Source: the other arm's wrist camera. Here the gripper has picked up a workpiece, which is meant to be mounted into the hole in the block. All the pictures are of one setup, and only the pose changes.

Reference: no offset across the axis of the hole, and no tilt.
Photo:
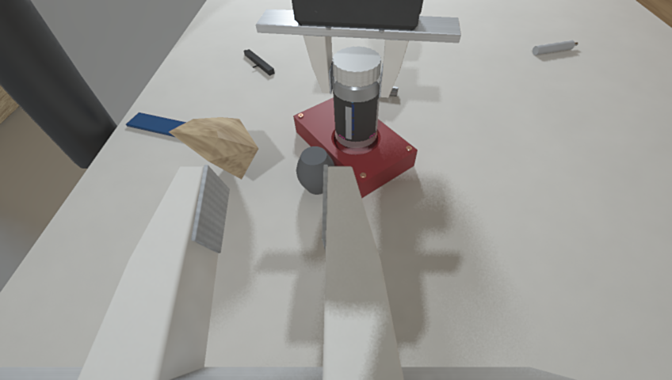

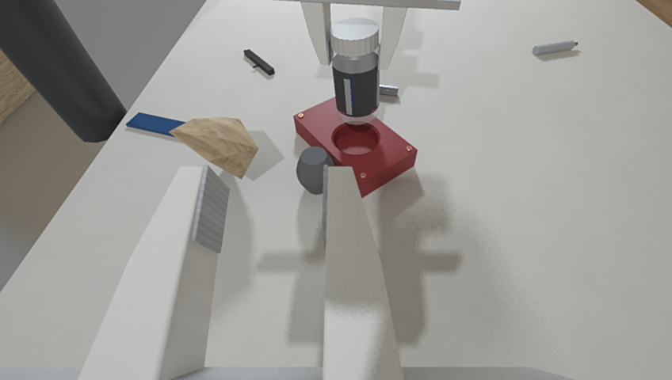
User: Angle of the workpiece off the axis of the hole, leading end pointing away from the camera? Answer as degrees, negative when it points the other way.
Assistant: -1
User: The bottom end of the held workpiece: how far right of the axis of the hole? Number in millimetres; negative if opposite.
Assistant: 1.6
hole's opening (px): [355, 136]
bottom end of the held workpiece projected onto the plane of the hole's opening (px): [357, 127]
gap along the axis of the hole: 17.4 mm

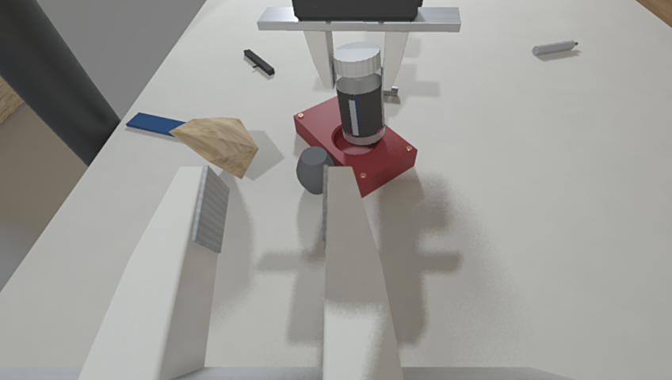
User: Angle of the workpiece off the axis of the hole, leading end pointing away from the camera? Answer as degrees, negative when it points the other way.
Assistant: -6
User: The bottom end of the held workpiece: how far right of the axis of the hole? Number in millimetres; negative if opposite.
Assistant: 7.3
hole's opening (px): [355, 136]
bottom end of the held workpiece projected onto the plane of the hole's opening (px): [364, 137]
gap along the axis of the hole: 4.7 mm

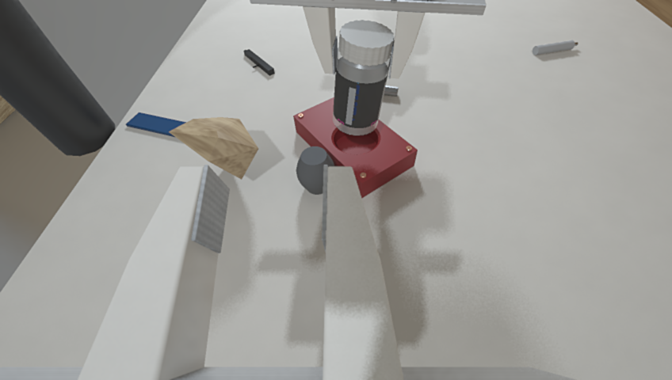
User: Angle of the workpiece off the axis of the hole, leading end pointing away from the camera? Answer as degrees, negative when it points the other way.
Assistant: 1
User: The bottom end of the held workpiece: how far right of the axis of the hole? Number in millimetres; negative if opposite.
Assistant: -0.9
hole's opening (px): [355, 136]
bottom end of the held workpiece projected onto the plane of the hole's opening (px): [354, 144]
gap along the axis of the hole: 26.3 mm

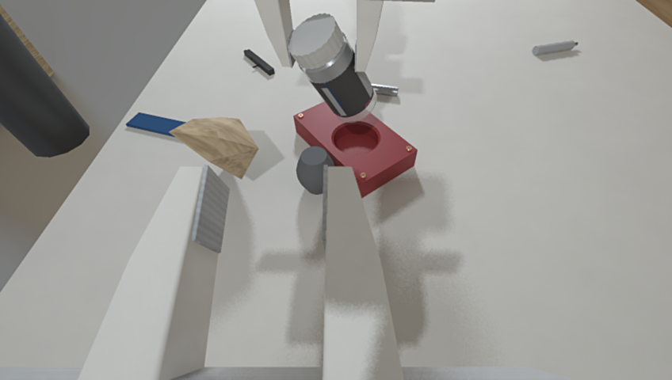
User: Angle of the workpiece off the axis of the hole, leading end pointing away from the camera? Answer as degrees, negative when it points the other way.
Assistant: 13
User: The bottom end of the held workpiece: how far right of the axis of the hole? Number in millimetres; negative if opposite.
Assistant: 0.0
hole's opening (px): [355, 136]
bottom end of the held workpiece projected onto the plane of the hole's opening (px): [355, 136]
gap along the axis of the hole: 35.0 mm

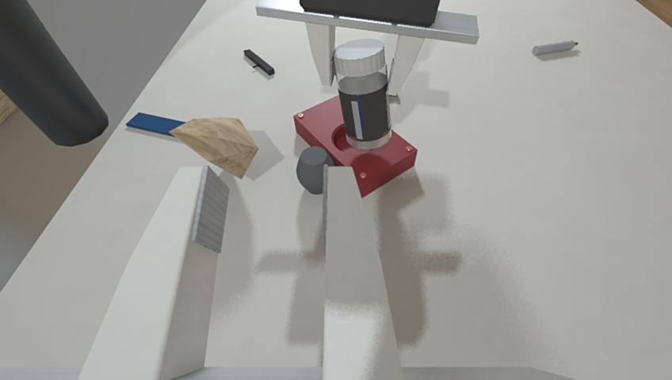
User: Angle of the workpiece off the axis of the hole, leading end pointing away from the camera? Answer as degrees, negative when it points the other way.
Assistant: -7
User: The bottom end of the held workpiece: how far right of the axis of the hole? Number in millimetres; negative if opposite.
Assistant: 11.5
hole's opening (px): [355, 136]
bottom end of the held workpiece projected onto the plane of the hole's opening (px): [368, 150]
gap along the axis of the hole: 14.7 mm

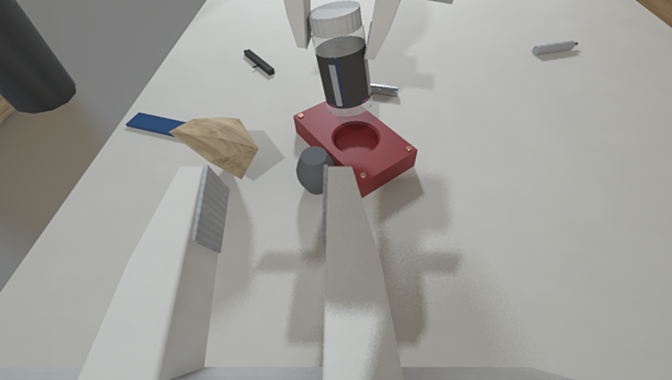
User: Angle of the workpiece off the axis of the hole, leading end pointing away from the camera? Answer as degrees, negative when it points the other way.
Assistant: -6
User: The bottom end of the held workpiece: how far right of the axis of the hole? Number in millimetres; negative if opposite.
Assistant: -4.9
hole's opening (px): [355, 136]
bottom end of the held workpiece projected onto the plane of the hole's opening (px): [350, 136]
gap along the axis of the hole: 33.7 mm

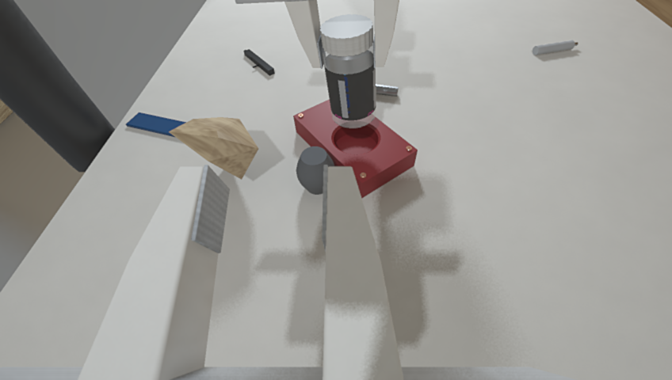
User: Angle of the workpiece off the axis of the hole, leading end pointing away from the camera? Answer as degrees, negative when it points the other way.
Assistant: -1
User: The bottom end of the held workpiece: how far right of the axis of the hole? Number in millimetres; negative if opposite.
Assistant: -1.7
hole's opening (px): [355, 136]
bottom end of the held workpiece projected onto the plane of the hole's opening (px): [354, 138]
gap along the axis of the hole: 26.1 mm
